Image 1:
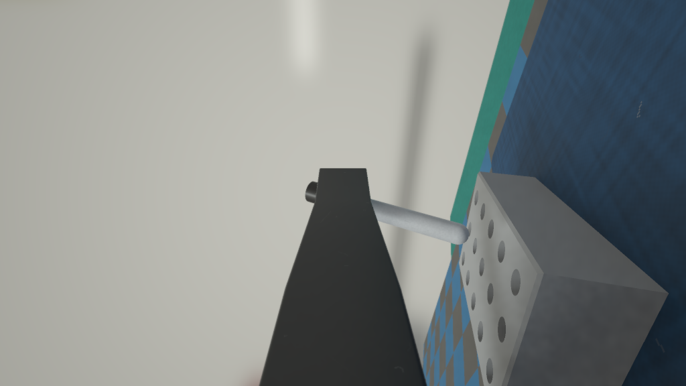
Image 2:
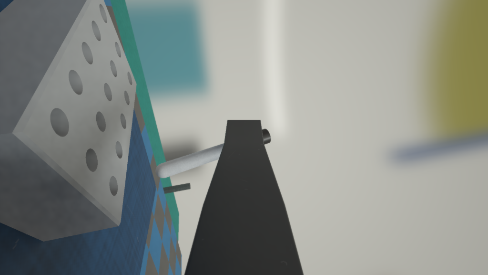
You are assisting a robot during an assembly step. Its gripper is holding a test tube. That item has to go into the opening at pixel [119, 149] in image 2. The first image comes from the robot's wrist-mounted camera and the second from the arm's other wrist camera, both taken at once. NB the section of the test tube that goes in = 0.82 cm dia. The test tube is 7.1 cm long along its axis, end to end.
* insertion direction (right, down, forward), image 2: [-0.97, 0.15, -0.18]
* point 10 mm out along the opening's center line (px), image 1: [475, 247]
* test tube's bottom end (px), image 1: [468, 236]
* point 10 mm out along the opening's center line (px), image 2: [139, 146]

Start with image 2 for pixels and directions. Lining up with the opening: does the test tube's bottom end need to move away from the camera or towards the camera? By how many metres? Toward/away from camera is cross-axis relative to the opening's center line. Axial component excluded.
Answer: 0.0012 m towards
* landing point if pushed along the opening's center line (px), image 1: [514, 243]
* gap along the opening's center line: 0.0162 m

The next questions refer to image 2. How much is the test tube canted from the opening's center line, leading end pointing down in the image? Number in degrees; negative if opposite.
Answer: +9

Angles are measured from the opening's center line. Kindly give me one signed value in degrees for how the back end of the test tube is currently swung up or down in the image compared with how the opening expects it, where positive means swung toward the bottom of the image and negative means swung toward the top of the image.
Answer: -9°
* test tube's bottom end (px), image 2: [156, 173]
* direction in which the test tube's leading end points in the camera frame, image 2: [-0.89, 0.29, -0.36]

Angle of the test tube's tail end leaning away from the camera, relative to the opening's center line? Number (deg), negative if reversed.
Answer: +11

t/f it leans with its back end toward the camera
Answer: false
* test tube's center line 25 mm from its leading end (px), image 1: [404, 218]
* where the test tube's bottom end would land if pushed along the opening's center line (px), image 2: [123, 178]
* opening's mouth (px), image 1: [501, 251]

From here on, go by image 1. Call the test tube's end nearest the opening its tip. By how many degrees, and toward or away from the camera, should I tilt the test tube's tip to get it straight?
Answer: 11 degrees, away from the camera.

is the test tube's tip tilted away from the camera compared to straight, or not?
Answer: no
